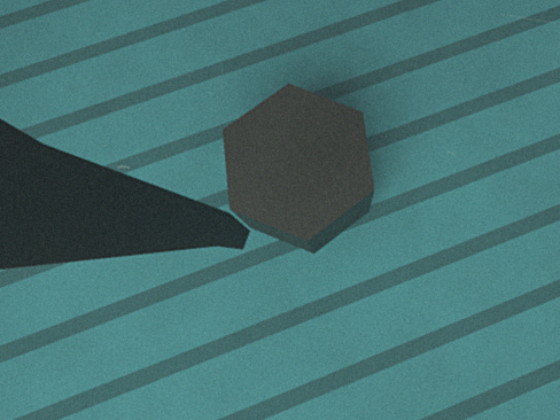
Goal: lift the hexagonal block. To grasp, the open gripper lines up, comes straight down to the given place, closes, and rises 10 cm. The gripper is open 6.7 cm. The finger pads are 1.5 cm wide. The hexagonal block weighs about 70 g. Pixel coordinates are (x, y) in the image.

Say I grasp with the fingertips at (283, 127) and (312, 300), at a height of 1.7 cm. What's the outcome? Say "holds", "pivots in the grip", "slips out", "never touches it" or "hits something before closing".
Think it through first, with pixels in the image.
Way in: a finger hits the hexagonal block at (295, 91).
Answer: hits something before closing
